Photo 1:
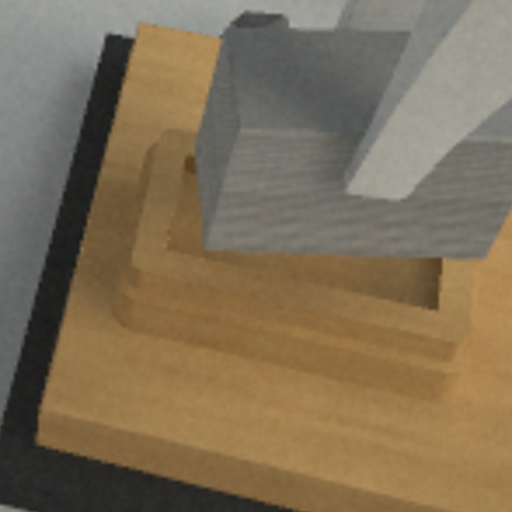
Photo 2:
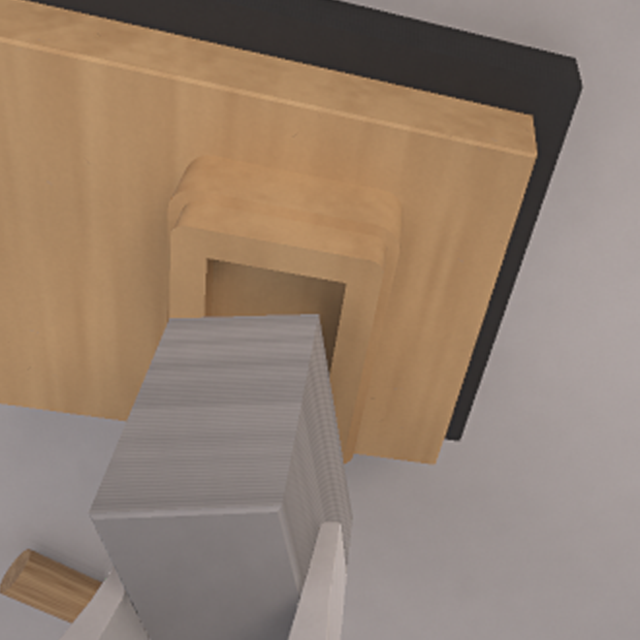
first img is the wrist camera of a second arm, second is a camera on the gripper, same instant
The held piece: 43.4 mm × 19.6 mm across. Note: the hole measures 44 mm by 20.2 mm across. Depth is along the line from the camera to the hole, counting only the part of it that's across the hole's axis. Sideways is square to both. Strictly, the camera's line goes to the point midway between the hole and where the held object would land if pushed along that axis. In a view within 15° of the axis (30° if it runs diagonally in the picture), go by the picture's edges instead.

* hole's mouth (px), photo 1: (307, 229)
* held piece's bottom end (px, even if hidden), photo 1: (335, 204)
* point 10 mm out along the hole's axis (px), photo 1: (317, 195)
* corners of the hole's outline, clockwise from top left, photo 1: (186, 154), (447, 210), (437, 311), (165, 249)
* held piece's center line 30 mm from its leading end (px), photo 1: (377, 91)
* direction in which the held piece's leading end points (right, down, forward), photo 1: [0.01, 0.63, 0.78]
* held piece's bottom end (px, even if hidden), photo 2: (271, 426)
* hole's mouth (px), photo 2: (265, 374)
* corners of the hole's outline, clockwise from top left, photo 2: (206, 258), (346, 283), (313, 466), (198, 451)
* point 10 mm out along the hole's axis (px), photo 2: (253, 420)
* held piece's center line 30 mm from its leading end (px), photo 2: (230, 608)
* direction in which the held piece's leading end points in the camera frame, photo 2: [-0.06, -0.61, 0.79]
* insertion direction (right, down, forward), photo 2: [-0.03, -0.64, 0.77]
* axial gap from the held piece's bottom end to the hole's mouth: 13 mm
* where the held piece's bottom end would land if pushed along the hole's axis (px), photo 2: (286, 365)
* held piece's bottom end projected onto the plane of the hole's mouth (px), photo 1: (321, 248)
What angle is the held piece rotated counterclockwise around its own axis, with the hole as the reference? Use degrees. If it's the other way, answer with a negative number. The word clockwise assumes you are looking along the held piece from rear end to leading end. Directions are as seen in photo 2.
14
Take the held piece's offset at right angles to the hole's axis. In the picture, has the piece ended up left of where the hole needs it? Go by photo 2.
No
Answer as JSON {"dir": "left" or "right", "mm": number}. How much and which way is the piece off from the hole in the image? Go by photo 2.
{"dir": "right", "mm": 3}
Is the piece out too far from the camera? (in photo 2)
No
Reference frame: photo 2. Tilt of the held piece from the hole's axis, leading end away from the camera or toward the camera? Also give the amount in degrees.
away, 2°
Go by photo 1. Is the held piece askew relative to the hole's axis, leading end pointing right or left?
left
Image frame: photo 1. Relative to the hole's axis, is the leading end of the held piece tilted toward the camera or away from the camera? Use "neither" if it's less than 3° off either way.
neither
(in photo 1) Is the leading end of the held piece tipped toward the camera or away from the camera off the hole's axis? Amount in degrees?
away, 1°
